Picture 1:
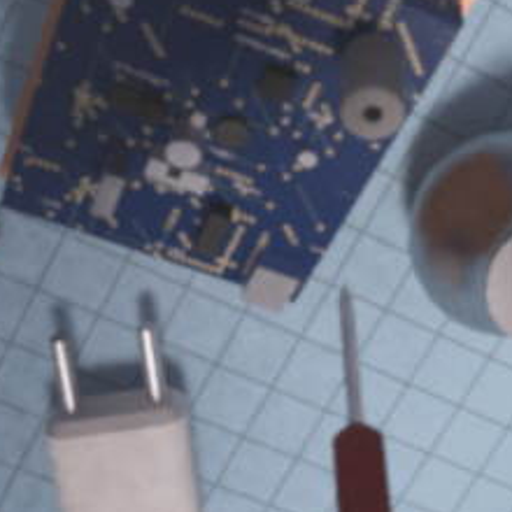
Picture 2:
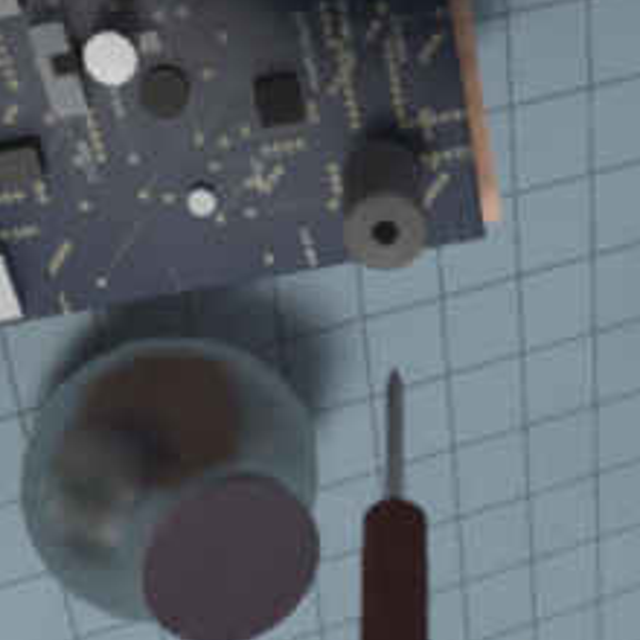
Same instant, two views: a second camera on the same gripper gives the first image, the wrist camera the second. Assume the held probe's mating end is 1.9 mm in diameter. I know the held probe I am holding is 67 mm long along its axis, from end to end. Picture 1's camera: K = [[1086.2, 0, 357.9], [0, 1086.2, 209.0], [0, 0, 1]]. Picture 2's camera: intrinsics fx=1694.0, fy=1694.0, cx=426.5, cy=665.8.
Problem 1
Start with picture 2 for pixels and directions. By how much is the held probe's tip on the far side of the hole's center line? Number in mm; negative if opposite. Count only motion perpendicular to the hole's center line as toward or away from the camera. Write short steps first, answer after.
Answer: Picture 2: tip at (395, 368), hole at (385, 233)
Picture 1: tip at (344, 283), hole at (372, 114)
Let g be the gap along the axis, d the offset away from picture 2's camera, and s the offset to the right in picture 2
s ≈ 0.0 mm
In picture 2 it looks 12.9 mm out along the axis: 0.42 g + 0.91 d = 12.9
In picture 1 it looks -3.1 mm across the axis (right is positive): 0.86 d + 0.51 s = -3.1
Solving: g = 38.5 mm, d = -3.6 mm
So: -3.6
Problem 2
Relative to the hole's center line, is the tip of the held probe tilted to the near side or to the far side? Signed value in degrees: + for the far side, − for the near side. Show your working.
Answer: Tip at (395, 368)
30 mm back along its center line: (394, 581)
If it were straight, that would be at (407, 541)
The difference has a component of 41.0 px to the far side
At about 9.46 px/mm, that's 41.0 / 9.46 = 4.3 mm
Its rear end leans asin(4.3 / 30) = 8° that way, so its tip points to the near side
So: -8
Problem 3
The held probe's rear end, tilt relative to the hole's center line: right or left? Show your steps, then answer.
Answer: Tip at (395, 368)
30 mm back along its center line: (394, 581)
If it were straight, that would be at (407, 541)
The difference has a component of 15.1 px left
At about 11.61 px/mm, that's 15.1 / 11.61 = 1.3 mm
Its rear end leans asin(1.3 / 30) = 2° that way, so its tip points right
So: left
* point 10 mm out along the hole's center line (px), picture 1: (371, 155)
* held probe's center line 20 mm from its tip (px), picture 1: (356, 420)
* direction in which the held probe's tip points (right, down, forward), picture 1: [-0.08, -0.73, 0.68]
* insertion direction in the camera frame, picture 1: [0.02, -0.65, 0.76]
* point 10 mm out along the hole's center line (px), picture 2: (388, 271)
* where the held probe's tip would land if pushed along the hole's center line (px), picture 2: (383, 204)
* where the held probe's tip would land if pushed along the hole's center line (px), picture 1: (352, 104)
